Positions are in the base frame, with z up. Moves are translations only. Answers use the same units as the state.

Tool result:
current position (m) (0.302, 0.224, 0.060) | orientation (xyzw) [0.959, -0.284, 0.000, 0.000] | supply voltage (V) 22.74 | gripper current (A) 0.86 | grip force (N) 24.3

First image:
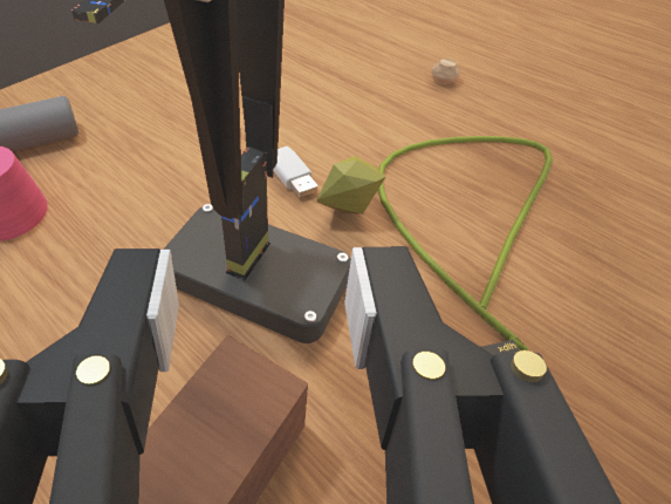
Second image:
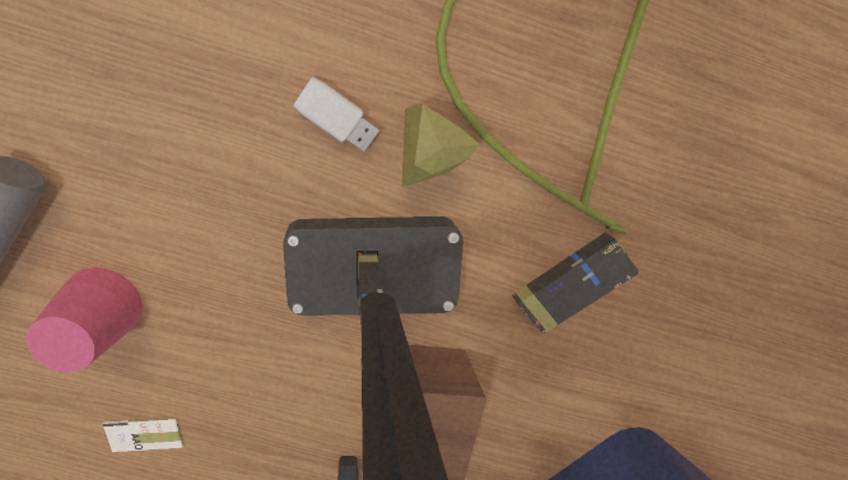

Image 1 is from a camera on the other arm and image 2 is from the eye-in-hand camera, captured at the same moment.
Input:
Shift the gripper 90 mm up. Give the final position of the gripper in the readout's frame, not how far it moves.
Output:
(0.302, 0.224, 0.150)
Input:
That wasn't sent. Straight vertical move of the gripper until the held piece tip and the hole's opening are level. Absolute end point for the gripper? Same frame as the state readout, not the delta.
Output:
(0.302, 0.224, 0.060)
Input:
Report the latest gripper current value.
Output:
0.86 A
